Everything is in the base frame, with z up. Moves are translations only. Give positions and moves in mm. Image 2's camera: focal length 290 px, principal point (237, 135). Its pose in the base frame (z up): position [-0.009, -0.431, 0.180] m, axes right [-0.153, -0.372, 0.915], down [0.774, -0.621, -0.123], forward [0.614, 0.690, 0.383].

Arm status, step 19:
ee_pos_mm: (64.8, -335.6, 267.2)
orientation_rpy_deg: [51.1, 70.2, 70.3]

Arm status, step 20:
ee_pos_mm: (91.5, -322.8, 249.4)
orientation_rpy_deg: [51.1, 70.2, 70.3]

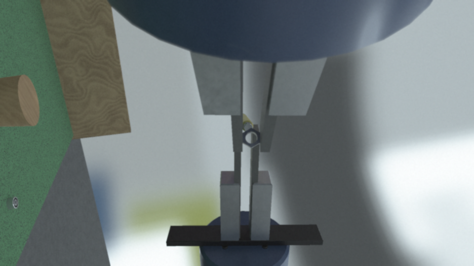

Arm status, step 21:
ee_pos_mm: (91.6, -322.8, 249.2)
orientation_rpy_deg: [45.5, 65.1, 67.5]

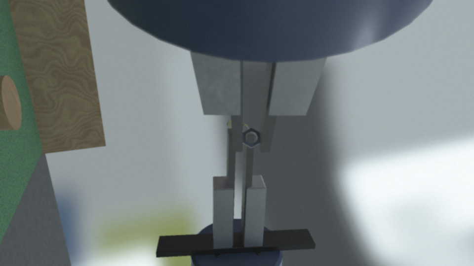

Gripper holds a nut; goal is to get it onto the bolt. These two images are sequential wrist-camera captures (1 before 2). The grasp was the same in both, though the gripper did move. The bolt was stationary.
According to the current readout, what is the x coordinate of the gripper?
91.6
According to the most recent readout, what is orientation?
[45.5, 65.1, 67.5]
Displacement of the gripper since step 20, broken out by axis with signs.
(0.1, 0.0, -0.2)
